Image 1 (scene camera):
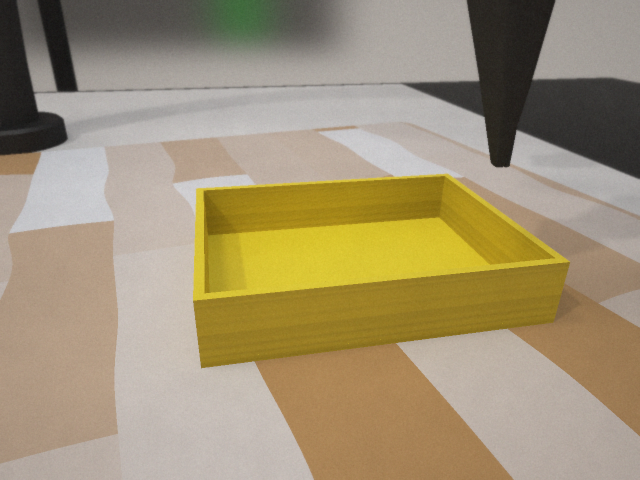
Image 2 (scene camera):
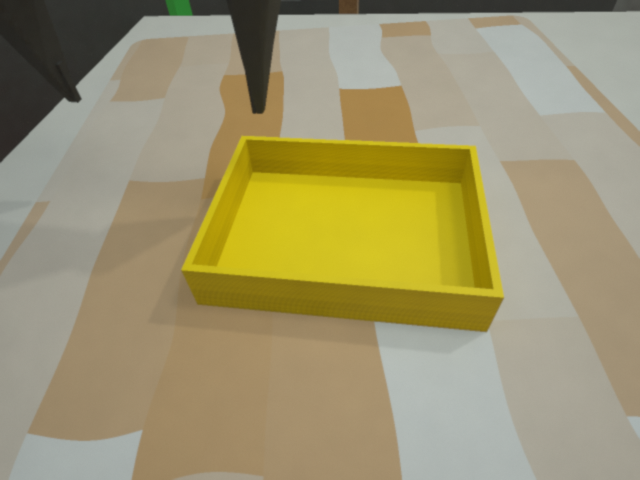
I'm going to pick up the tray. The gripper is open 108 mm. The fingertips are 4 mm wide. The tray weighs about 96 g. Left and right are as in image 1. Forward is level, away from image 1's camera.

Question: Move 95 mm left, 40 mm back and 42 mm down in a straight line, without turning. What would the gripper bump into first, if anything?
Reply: The tray
